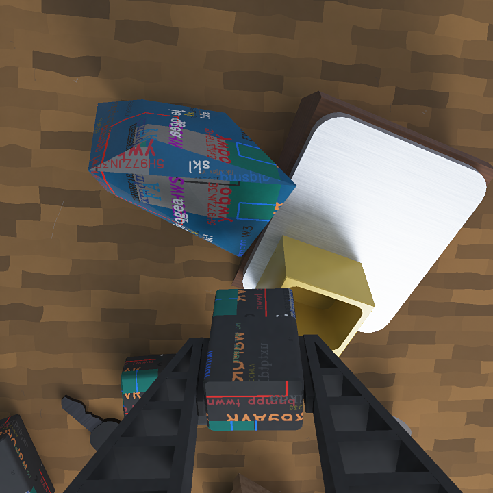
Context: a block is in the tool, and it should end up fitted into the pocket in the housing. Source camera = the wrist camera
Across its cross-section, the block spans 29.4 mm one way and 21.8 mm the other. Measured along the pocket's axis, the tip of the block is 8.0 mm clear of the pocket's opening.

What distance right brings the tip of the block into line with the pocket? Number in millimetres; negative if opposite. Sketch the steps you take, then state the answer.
Leading end at (254, 311), pocket at (313, 319)
Gap along the axis ≈ 8.0 mm
Pushed straight in, it lands at (254, 298)
Its miss has a component of 57.4 px left
Scale that way ≈ 2.43 px/mm
Offset = 57.4 / 2.43 = 23.6 mm
Answer: 23.6
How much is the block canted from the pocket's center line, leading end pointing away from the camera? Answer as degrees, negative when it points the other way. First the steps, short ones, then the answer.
If it were straight, the block would be seen about 41° from end-on
It's seen about 36° from end-on
Its rear end leans 41 - 36 = 5° towards the camera, so its leading end points away from the camera
Answer: 5
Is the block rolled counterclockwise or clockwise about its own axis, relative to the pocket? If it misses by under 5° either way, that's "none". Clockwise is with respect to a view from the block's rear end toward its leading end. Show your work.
Across its leading end, its midline runs from (218, 311) to (290, 310)
Matched to the pocket, that would run from (220, 299) to (287, 322)
So it's rolled about 23° counterclockwise
Answer: counterclockwise
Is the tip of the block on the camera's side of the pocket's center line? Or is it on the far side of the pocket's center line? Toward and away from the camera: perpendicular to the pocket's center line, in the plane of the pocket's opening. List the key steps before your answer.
Leading end at (254, 311), pocket at (313, 319)
Gap along the axis ≈ 8.0 mm
Pushed straight in, it lands at (254, 298)
Its miss has a component of 25.6 px towards the camera
Scale that way ≈ 1.86 px/mm
Offset = 25.6 / 1.86 = 13.8 mm
Answer: camera's side
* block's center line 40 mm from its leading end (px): (254, 387)
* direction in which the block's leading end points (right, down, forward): [0.02, -0.47, 0.88]
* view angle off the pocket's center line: 42°
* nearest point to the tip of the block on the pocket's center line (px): (315, 333)
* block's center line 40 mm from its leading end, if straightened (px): (253, 394)
